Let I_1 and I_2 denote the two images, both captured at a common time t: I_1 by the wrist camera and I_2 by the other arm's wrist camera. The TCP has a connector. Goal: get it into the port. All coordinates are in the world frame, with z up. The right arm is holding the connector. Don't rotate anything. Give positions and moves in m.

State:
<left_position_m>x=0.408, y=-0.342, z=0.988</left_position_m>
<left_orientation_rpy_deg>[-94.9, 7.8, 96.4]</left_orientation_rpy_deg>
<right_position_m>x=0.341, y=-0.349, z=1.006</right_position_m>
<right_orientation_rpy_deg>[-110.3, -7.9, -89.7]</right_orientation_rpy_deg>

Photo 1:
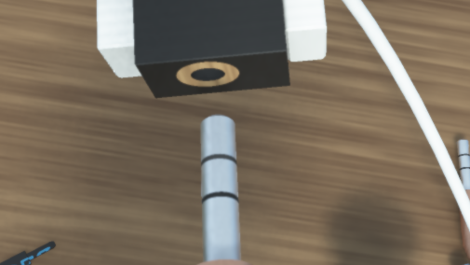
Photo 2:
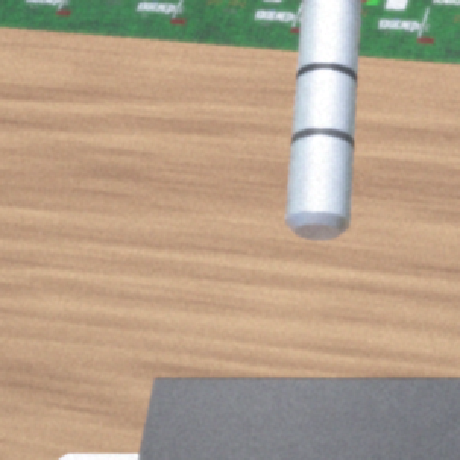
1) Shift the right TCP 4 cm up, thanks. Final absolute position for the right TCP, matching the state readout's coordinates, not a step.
x=0.341, y=-0.349, z=1.046
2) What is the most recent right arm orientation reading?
[-110.3, -7.9, -89.7]
